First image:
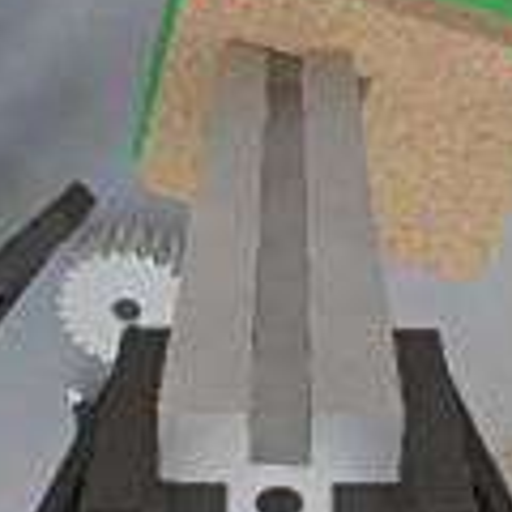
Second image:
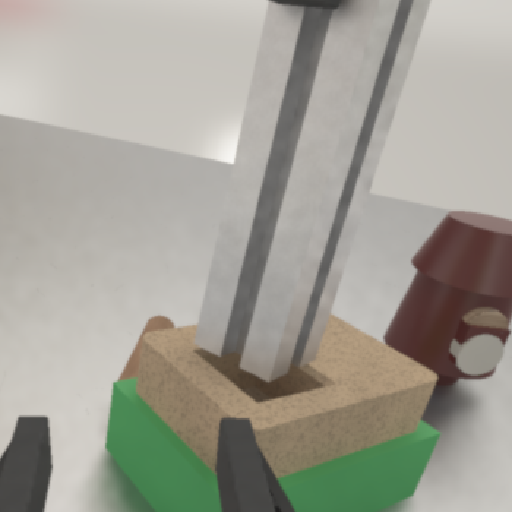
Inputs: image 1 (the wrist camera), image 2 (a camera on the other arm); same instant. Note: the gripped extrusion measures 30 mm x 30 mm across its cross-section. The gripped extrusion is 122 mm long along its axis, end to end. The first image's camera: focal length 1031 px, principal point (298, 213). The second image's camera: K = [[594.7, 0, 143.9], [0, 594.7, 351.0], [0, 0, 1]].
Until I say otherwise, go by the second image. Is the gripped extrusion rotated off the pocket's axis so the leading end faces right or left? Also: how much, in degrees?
Left, 1 deg
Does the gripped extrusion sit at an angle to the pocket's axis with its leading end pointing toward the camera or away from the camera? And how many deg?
Toward, 3 deg
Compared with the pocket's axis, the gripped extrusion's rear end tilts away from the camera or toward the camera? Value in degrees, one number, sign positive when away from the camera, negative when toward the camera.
+3
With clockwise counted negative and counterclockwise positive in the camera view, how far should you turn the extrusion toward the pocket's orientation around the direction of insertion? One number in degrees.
-16°
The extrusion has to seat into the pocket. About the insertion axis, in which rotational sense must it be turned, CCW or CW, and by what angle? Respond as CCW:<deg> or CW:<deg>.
CW:16
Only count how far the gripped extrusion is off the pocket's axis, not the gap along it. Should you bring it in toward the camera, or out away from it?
In toward the camera
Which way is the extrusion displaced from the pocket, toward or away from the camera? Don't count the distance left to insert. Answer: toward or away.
away
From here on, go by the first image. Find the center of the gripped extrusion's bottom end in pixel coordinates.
(284, 109)
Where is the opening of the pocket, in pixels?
(280, 122)
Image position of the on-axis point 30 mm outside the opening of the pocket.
(271, 183)
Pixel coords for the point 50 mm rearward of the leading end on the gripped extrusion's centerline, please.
(282, 219)
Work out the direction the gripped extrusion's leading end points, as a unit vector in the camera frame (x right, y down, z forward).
[-0.01, -0.50, 0.87]
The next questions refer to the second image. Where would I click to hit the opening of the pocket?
(263, 366)
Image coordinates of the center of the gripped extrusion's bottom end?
(255, 351)
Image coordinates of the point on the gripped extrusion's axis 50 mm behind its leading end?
(294, 204)
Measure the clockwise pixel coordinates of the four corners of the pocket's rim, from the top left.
(200, 352), (267, 339), (328, 381), (258, 398)
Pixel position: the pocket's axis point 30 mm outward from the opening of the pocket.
(284, 283)
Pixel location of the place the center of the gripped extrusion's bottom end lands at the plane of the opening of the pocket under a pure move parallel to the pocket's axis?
(253, 359)
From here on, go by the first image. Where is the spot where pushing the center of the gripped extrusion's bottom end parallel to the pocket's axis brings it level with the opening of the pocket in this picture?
(284, 104)
